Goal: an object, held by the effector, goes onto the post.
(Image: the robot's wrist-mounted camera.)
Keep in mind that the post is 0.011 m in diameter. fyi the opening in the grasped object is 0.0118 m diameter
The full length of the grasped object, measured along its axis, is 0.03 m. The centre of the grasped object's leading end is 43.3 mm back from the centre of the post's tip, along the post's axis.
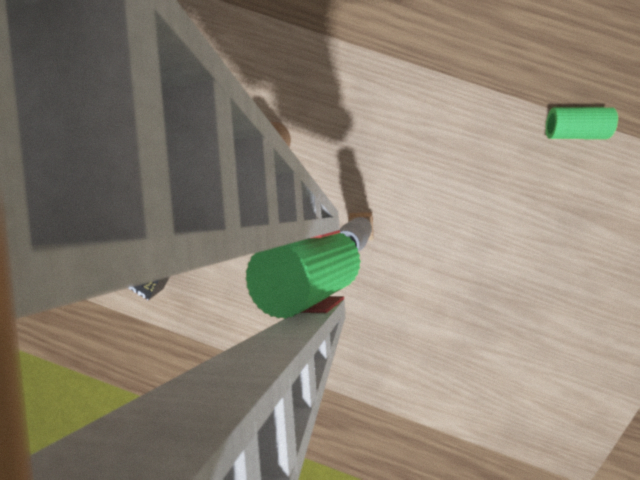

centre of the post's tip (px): (345, 245)
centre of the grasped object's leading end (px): (332, 259)
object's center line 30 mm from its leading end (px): (277, 281)
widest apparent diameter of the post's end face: 28 px
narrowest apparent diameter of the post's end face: 28 px
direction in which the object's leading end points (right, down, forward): [0.44, -0.11, 0.89]
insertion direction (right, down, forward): [0.15, -0.08, 0.99]
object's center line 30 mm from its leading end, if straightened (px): (316, 278)
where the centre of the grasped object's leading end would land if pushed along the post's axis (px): (346, 245)
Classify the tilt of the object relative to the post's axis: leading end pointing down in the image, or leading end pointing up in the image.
up
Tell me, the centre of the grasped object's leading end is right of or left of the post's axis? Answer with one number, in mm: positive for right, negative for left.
0
